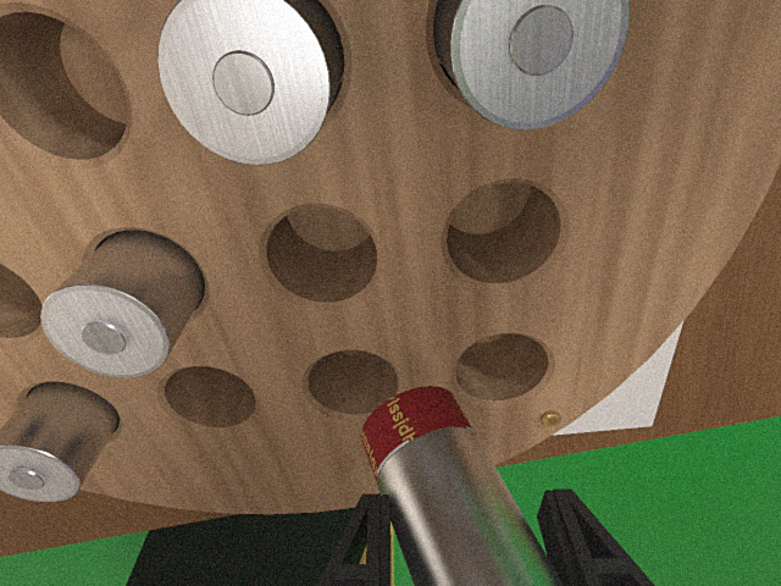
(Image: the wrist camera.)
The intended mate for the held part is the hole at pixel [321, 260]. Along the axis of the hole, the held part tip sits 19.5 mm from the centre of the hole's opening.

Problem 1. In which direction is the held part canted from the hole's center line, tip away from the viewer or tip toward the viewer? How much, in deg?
Toward, 4°

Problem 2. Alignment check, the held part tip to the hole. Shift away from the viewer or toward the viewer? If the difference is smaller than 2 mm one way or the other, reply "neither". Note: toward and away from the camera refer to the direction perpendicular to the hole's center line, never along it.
Toward

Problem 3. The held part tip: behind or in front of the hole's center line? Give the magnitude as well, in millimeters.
Behind, 34 mm

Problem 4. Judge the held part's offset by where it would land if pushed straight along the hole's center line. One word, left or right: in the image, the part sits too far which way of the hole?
right

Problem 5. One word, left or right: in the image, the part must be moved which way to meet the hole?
left

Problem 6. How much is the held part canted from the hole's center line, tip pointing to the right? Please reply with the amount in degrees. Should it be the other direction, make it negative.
-20
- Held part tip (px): (408, 419)
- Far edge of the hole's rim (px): (322, 305)
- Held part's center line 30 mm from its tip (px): (463, 535)
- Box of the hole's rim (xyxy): [265, 209, 377, 305]
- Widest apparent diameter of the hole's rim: 113 px
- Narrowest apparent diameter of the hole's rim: 95 px
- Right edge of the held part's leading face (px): (454, 407)
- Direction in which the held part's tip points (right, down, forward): [-0.35, -0.61, 0.71]
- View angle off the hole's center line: 32°
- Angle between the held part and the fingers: 20°
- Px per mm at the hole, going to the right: 4.1
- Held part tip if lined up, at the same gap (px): (311, 308)
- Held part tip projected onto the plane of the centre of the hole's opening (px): (405, 366)
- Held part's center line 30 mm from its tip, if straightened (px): (415, 538)
